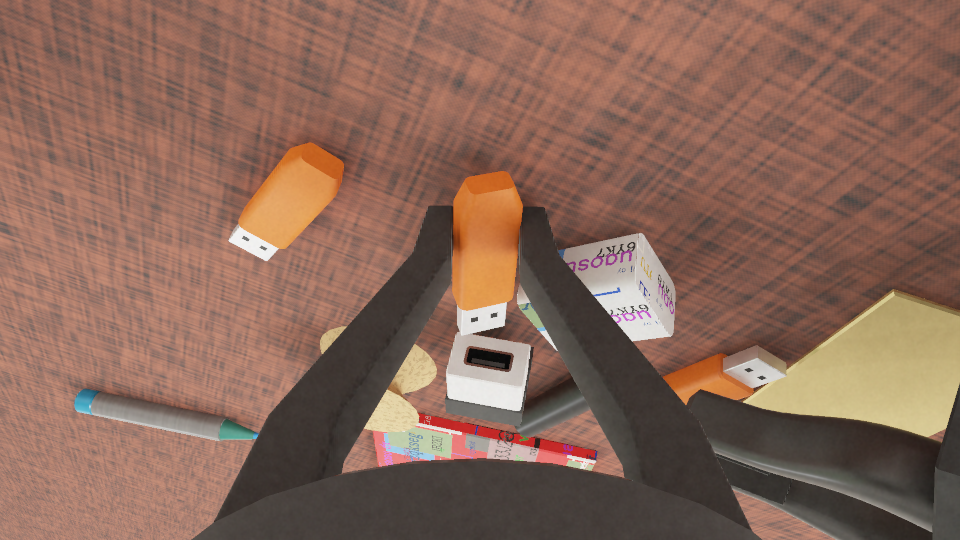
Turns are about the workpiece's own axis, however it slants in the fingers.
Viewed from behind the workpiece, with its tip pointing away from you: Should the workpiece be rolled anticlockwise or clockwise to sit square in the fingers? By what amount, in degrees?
19° clockwise

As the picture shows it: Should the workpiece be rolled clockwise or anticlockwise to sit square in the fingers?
Clockwise

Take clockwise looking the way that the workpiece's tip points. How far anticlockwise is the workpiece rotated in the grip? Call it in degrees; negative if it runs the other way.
19

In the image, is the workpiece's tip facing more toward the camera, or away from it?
Away

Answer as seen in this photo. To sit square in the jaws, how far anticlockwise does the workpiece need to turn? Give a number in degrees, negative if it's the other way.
-19
